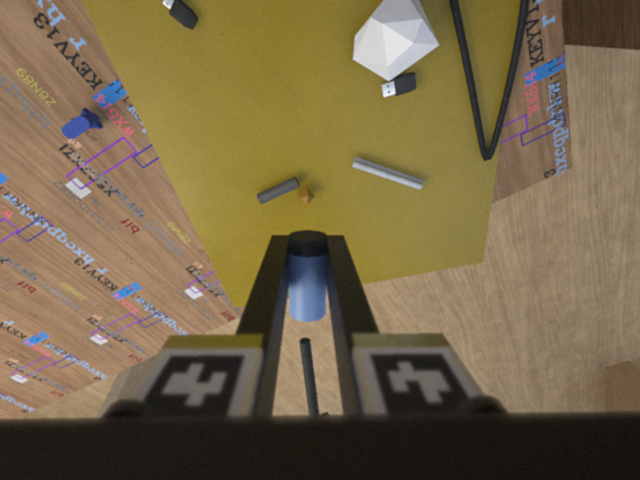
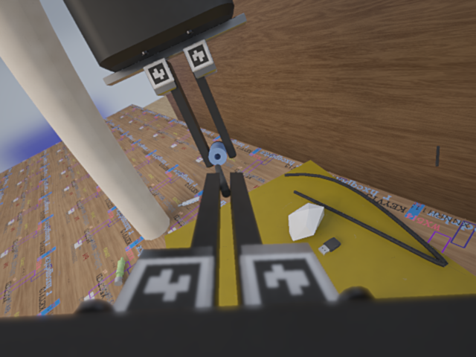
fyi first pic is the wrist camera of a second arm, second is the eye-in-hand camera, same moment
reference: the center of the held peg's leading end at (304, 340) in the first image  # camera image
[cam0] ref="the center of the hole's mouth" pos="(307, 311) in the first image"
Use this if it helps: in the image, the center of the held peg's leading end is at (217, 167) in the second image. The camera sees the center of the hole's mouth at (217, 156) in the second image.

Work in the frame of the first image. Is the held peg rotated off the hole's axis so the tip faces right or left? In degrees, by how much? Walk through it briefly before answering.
Tip at (304, 340)
30 mm back along its center line: (312, 397)
If it were straight, that would be at (304, 396)
The difference has a component of 7.2 px right
At about 2.2 px/mm, that's 7.2 / 2.2 = 3.3 mm
Its rear end leans asin(3.3 / 30) = 6° that way, so its tip points left
So: Left, 6 deg

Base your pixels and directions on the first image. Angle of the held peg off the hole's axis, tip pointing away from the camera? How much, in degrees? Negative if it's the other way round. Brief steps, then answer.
Tip at (304, 340)
30 mm back along its center line: (312, 397)
If it were straight, that would be at (304, 396)
The difference has a component of 1.1 px closer to the camera
At about 1.72 px/mm, that's 1.1 / 1.72 = 0.6 mm
Its rear end leans asin(0.6 / 30) = 1° that way, so its tip points farther from the camera
So: 1

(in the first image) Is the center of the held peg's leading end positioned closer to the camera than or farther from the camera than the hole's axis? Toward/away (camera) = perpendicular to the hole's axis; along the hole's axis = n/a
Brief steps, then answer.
The first image: tip at (304, 340), hole at (307, 311)
The second image: tip at (217, 167), hole at (217, 156)
Let g be the gap along the axis, d the offset away from the first image's camera, and s the offset to the right in the first image
s ≈ -1.3 mm
In the first image it looks 11.7 mm out along the axis: 0.86 g - 0.5 d = 11.7
In the second image it looks 7.5 mm out along the axis: 0.24 g + 0.86 d - 0.45 s = 7.5
Solving: g = 15.7 mm, d = 3.7 mm
So: Farther

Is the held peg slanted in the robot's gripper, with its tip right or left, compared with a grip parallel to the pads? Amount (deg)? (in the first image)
Left, 5 deg
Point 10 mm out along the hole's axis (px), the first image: (307, 333)
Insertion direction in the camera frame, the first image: [0.01, -0.96, -0.29]
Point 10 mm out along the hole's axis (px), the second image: (217, 160)
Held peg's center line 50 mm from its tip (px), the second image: (224, 187)
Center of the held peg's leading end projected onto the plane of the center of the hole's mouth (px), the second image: (218, 161)
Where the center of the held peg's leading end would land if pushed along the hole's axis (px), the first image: (304, 307)
